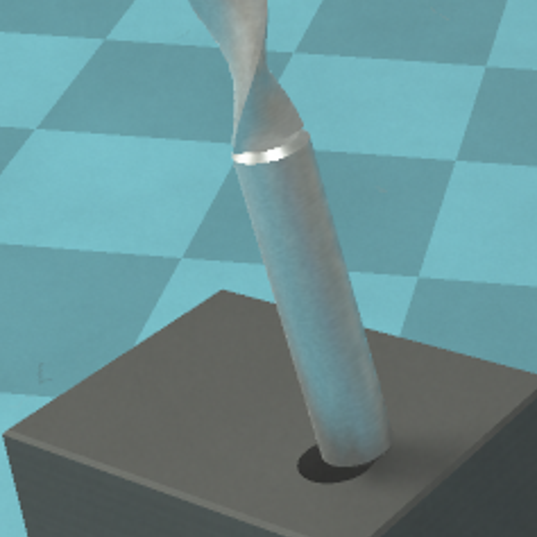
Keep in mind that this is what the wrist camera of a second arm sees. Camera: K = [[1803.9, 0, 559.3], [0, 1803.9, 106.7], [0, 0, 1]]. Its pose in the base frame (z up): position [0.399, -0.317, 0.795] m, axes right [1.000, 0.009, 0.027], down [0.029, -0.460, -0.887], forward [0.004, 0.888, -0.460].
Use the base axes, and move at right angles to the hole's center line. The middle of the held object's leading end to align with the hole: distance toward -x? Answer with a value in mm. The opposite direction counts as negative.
3.7
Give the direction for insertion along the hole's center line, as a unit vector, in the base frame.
[0.12, -0.08, -0.99]
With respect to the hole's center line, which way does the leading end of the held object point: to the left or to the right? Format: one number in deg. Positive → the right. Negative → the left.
6
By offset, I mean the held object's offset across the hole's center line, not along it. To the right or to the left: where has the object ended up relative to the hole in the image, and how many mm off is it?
To the right, 3.7 mm
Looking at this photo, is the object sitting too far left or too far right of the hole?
It's sitting too far right.
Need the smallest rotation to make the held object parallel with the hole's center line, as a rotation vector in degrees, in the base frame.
[0, 6, -1]
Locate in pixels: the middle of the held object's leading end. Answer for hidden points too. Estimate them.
(359, 450)
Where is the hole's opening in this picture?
(336, 460)
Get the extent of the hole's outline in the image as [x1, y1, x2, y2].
[297, 437, 376, 483]
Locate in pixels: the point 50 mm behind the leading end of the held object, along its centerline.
(277, 166)
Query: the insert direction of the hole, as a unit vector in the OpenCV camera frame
[0.09, 0.92, 0.39]
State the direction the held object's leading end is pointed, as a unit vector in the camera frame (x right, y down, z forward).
[0.20, 0.90, 0.39]
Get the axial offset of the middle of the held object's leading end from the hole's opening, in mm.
1.5 mm
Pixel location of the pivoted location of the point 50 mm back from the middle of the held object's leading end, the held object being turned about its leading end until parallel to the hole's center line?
(313, 161)
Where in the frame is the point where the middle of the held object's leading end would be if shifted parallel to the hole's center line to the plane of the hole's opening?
(360, 458)
